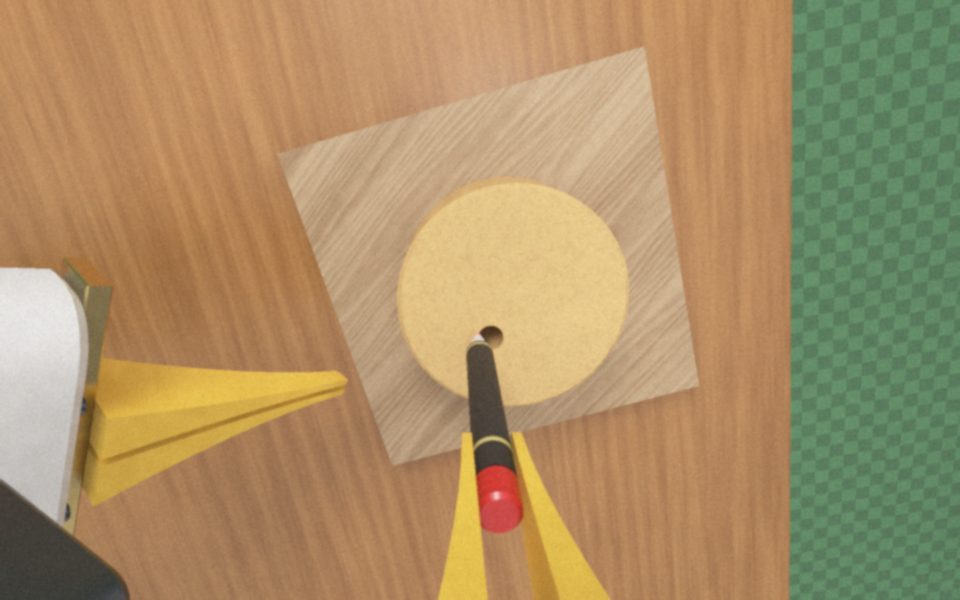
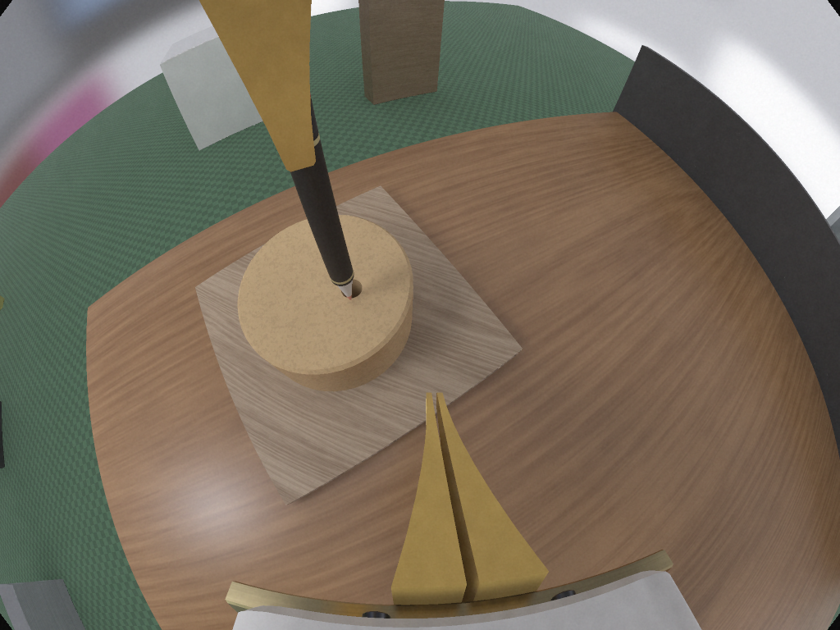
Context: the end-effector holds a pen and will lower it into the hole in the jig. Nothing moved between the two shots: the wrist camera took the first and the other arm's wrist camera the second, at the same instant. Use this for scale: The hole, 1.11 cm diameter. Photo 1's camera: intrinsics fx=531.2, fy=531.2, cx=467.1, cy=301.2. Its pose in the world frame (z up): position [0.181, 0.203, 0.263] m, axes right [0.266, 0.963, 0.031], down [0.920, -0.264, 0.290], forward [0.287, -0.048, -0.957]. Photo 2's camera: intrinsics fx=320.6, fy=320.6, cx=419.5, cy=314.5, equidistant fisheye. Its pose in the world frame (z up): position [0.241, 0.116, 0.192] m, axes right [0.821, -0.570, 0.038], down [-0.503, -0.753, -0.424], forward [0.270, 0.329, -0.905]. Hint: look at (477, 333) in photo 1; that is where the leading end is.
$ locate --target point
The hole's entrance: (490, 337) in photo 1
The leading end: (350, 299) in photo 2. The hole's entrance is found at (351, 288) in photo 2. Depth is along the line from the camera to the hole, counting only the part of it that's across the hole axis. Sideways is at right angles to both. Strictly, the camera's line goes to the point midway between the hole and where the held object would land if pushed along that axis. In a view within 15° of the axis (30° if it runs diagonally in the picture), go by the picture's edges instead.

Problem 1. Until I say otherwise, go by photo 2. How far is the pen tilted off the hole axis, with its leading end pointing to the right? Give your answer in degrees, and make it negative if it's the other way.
0.6

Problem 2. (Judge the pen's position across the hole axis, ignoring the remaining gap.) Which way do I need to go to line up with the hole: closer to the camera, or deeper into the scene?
Deeper into the scene.

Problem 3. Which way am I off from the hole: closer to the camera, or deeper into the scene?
Closer to the camera.

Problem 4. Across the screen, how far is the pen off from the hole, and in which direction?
2.1 mm to the left

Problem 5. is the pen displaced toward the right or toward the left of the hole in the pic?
toward the left

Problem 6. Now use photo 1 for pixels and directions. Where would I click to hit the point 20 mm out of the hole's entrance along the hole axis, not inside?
(494, 355)

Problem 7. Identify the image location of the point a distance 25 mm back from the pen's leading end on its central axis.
(479, 355)

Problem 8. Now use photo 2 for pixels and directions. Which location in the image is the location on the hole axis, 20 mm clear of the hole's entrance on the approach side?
(345, 266)

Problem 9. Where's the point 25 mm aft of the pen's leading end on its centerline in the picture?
(341, 272)

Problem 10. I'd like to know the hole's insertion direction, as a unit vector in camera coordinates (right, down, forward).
[-0.04, 0.42, 0.90]

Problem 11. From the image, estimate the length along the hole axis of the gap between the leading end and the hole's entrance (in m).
0.0002 m

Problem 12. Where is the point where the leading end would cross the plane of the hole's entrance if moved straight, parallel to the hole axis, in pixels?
(350, 299)

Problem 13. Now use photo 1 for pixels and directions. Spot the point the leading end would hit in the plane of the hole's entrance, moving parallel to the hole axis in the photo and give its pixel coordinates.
(477, 333)
